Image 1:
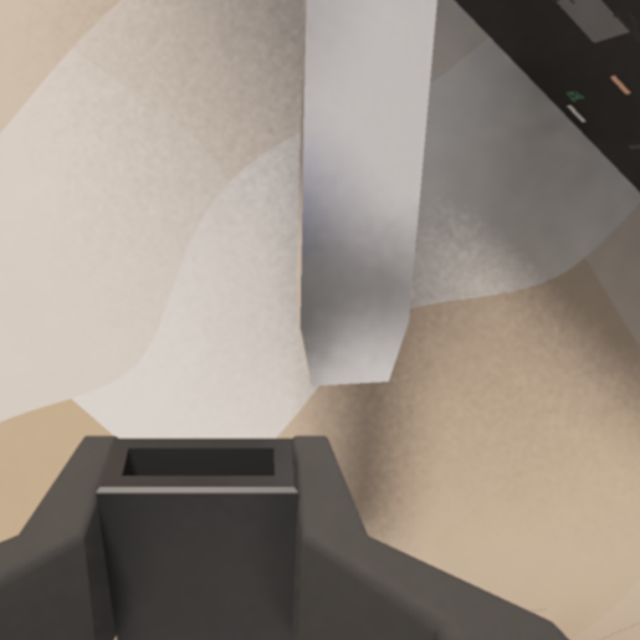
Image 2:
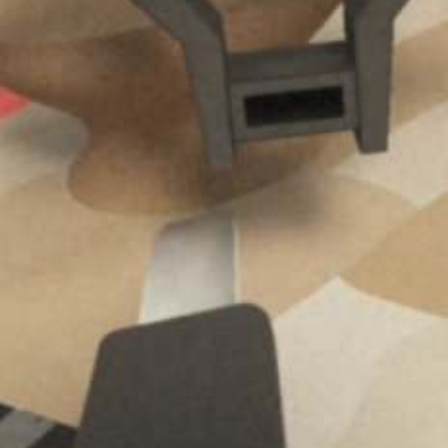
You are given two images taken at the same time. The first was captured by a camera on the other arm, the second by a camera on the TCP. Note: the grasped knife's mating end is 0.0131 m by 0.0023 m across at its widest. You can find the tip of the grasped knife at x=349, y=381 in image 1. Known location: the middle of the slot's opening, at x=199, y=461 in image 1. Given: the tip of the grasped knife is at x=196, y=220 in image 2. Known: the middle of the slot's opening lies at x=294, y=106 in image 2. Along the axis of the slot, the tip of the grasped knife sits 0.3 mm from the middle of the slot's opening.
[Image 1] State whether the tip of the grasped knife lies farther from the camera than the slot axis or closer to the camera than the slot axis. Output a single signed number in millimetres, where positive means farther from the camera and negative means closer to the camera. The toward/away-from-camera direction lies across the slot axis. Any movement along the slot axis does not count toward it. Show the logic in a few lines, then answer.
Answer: Leading end at x=349, y=381, slot at x=199, y=461
Gap along the axis ≈ 0.3 mm
Pushed straight in, it lands at x=349, y=383
Its miss has a component of 80.7 px farther from the camera
Scale that way ≈ 4.7 px/mm
Offset = 80.7 / 4.7 = 17.2 mm
Answer: 17.2
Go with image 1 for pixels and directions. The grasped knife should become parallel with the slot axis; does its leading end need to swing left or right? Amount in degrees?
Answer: left, 1°
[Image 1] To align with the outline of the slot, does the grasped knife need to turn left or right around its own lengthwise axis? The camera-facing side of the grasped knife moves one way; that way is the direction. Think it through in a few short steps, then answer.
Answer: Across its leading end, its midline runs from x=311, y=383 to x=387, y=379
Matched to the slot, that would run from x=310, y=381 to x=388, y=381
So it's rolled about 7° right
Answer: left
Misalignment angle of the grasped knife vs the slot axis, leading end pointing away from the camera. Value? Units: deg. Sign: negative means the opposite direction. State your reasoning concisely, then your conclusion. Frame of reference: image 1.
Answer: Leading end at x=349, y=381
30 mm back along its center line: x=362, y=126
If it were straight, that would be at x=368, y=130
The difference has a component of 5.7 px farther from the camera
At about 2.16 px/mm, that's 5.7 / 2.16 = 2.6 mm
Its rear end leans asin(2.6 / 30) = 5° that way, so its leading end points closer to the camera
Answer: -5
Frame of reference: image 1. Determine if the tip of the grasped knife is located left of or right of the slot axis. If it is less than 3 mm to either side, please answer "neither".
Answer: right
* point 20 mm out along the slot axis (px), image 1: x=191, y=285
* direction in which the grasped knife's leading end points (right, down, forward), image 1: [0.01, 0.90, 0.44]
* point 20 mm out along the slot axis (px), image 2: x=299, y=123
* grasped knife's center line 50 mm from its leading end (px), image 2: x=187, y=340
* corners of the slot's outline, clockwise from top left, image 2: x=242, y=96, x=342, y=84, x=345, y=116, x=246, y=128
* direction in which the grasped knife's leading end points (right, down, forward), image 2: [0.01, -0.44, 0.90]
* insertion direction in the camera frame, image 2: [0.03, -0.36, 0.93]
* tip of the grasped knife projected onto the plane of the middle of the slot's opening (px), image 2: x=196, y=220
